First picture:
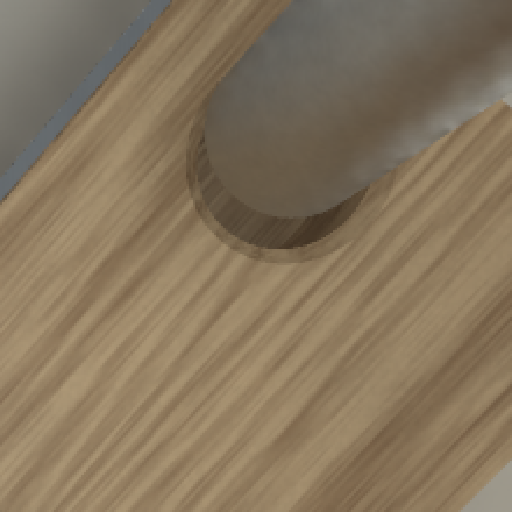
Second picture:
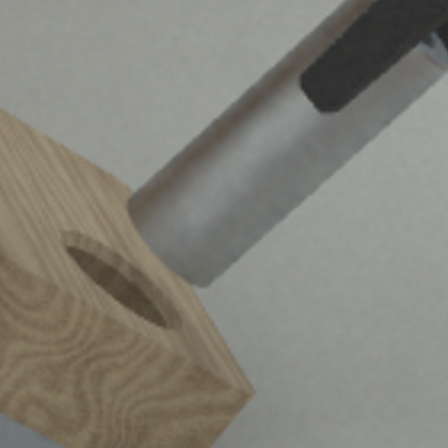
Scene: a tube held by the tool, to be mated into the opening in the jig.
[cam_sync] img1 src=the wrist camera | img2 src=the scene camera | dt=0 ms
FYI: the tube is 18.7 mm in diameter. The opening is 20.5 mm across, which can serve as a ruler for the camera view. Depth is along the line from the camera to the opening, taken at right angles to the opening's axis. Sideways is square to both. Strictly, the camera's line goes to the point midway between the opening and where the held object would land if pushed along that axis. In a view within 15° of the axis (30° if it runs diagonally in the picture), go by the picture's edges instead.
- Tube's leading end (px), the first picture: (291, 131)
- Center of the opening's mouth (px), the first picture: (292, 155)
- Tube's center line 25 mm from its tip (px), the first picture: (422, 19)
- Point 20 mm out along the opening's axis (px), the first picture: (374, 116)
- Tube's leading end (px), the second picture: (168, 242)
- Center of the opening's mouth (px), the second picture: (122, 280)
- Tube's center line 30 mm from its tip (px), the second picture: (305, 118)
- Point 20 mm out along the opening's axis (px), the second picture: (200, 183)
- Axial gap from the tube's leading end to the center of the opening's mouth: 8.8 mm
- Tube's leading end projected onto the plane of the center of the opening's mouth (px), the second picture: (134, 284)
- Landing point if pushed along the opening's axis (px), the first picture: (261, 147)
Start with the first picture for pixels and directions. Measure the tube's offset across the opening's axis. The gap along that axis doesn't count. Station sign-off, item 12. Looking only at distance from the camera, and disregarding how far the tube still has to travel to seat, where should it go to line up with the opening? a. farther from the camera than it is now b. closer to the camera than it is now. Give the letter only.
a
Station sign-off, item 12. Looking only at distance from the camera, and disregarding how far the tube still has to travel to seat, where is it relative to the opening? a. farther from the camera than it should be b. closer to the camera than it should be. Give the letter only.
b
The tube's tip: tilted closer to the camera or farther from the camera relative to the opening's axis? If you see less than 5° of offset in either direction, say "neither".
Closer
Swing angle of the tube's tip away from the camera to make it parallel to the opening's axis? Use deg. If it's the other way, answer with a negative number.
6
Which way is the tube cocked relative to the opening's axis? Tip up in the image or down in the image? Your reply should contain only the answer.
Down
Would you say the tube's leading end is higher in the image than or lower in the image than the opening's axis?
Higher
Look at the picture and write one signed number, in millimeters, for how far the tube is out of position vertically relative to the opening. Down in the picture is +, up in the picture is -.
-2.5 mm
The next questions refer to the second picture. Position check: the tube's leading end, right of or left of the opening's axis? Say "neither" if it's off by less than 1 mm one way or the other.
Right
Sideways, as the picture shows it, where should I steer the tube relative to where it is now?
Further left
